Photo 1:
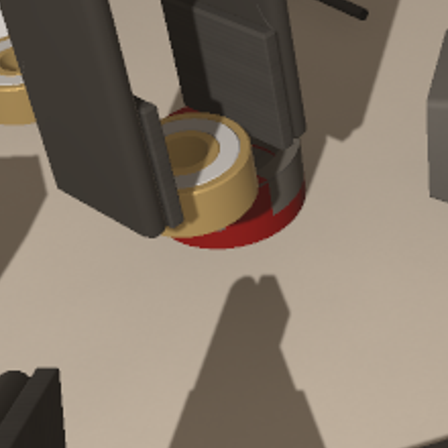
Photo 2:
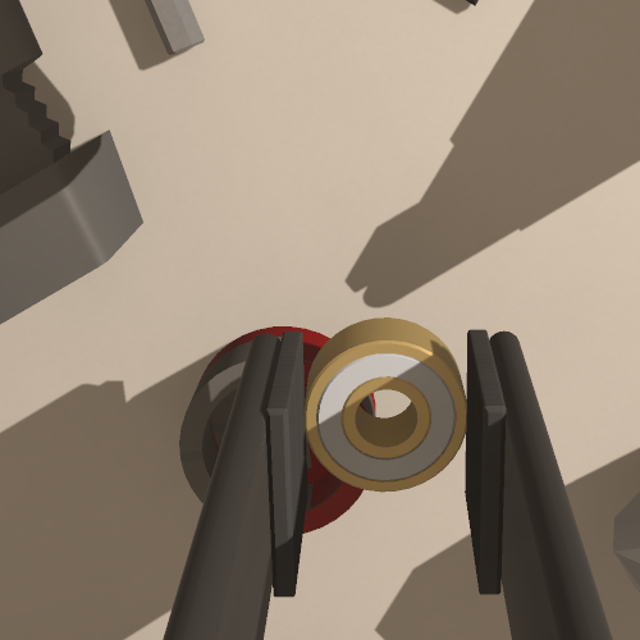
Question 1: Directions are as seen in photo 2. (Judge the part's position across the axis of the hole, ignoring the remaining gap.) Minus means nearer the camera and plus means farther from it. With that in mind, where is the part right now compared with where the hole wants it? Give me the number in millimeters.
-11 mm
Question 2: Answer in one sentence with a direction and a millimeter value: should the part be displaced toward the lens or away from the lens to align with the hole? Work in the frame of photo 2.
It should be displaced 11 mm away from the lens.
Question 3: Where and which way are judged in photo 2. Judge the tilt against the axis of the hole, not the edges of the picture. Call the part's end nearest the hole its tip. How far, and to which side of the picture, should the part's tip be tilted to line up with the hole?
1.6° to the right
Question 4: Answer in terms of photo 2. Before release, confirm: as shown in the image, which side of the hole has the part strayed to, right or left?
Right
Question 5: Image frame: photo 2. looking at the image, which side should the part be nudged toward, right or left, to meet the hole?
left
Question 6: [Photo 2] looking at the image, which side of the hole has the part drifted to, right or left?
right
